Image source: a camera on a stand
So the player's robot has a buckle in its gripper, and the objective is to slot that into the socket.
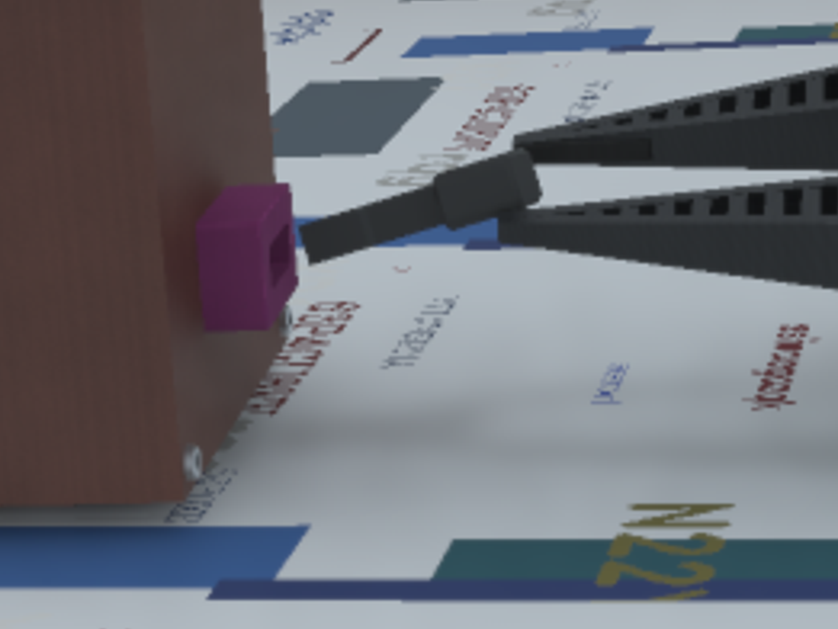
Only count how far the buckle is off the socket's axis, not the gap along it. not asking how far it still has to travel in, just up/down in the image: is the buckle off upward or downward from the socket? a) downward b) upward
b
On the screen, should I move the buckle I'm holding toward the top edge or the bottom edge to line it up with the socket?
bottom
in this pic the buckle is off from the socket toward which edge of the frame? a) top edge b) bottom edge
a
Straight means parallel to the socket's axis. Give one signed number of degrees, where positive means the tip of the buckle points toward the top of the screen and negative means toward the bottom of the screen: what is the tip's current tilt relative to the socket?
-15
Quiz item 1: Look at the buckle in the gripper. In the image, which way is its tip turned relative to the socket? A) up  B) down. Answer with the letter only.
B
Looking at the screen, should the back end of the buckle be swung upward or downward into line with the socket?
downward
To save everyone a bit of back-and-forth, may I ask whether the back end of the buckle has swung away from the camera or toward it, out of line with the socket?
Toward
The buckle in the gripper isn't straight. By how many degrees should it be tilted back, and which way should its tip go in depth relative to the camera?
4°, tip toward the camera
